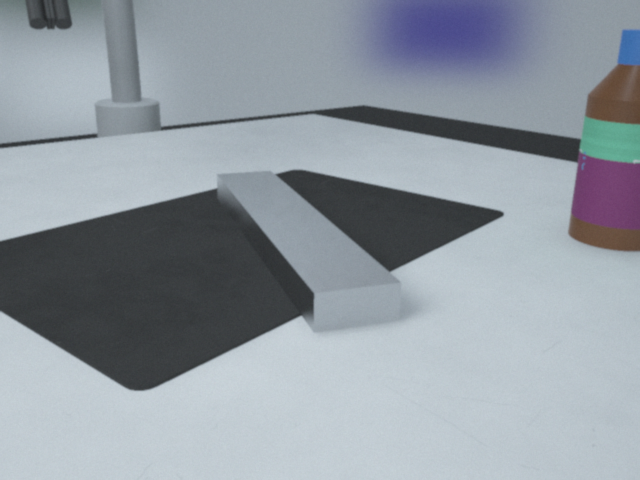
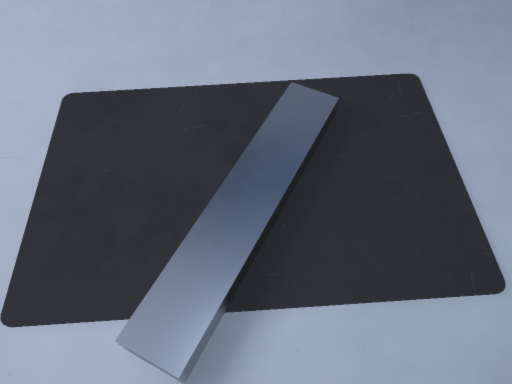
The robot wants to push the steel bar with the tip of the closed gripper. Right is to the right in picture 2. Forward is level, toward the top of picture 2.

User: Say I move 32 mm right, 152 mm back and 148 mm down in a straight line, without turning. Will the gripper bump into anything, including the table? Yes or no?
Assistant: Yes
